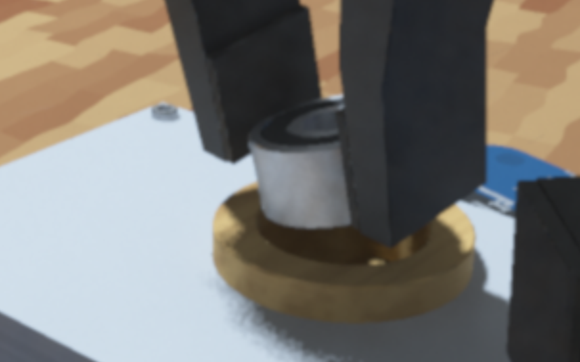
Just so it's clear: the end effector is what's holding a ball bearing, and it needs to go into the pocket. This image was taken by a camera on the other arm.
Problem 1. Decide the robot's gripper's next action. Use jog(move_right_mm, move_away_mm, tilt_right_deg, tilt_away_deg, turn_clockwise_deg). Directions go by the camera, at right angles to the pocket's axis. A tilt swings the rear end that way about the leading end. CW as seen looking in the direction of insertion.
jog(-0.1, 0.1, 13, -4, 0)
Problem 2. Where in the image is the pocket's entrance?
x=343, y=222
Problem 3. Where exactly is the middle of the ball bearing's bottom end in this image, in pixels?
x=345, y=192
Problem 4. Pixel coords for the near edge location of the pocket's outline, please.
x=340, y=263
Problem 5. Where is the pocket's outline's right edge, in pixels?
x=430, y=228
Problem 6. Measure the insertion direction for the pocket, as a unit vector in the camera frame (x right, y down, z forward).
[-0.01, 0.90, 0.44]
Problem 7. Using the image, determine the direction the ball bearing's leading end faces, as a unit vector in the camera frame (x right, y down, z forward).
[0.20, 0.92, 0.34]
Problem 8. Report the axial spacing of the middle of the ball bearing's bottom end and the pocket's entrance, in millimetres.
5.4 mm
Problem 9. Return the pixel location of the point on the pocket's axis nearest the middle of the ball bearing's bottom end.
x=345, y=192
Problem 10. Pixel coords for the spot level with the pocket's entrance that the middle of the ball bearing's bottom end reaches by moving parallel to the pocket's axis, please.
x=343, y=222
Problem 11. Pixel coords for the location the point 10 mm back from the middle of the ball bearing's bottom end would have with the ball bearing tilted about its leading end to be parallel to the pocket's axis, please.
x=349, y=135
